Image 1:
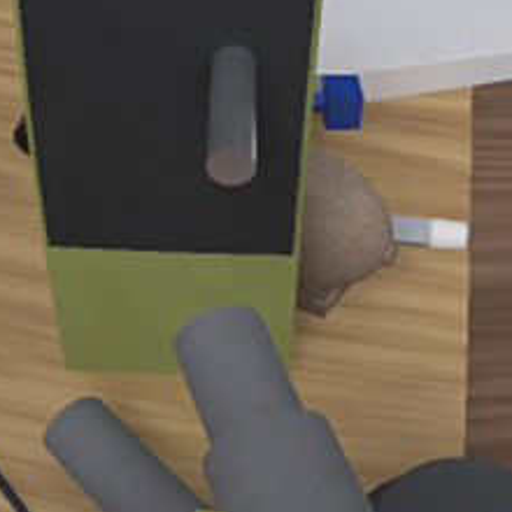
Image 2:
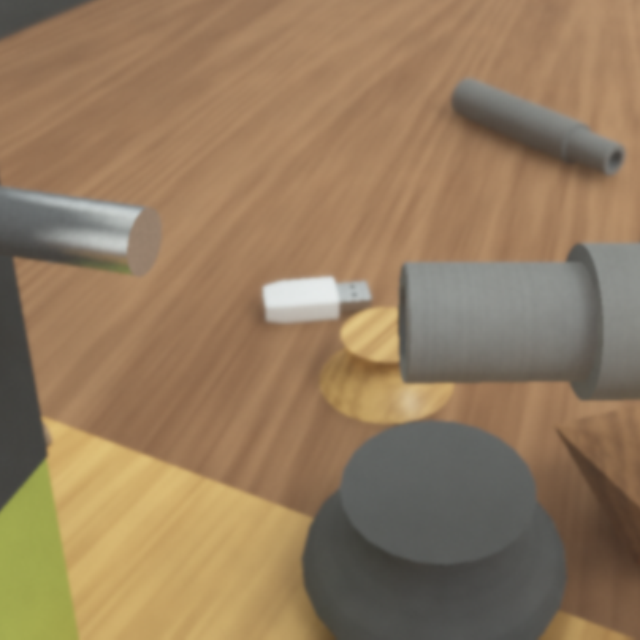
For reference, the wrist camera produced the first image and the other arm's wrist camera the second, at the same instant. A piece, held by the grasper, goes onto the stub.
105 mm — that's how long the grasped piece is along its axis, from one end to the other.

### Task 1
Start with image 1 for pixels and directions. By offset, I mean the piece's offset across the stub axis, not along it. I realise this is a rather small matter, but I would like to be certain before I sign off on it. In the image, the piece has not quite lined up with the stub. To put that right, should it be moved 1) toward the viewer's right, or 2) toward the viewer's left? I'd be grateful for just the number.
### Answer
1
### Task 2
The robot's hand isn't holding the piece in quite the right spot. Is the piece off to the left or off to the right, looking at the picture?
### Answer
It's off to the left.
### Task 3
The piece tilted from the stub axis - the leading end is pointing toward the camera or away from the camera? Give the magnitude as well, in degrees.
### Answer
toward, 1.2 deg
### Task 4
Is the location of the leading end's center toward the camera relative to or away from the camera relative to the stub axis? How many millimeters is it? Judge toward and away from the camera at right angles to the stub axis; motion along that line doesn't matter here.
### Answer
away, 5.3 mm
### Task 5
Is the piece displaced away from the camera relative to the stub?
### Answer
Yes
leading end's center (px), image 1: (218, 334)
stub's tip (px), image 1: (231, 166)
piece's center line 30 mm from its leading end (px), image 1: (280, 480)
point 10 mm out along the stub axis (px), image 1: (230, 202)
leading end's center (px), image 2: (402, 322)
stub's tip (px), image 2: (145, 241)
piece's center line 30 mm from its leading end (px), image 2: (621, 320)
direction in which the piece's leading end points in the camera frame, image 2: [-0.99, -0.01, -0.12]
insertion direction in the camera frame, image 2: [-0.98, -0.13, 0.17]
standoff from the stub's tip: 37.6 mm
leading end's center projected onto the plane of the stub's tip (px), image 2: (141, 281)
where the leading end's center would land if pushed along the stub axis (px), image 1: (220, 186)
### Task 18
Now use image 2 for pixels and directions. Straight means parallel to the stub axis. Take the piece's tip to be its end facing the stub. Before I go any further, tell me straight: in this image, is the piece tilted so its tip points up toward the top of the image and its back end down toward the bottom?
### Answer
No
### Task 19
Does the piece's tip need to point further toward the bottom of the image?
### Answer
No
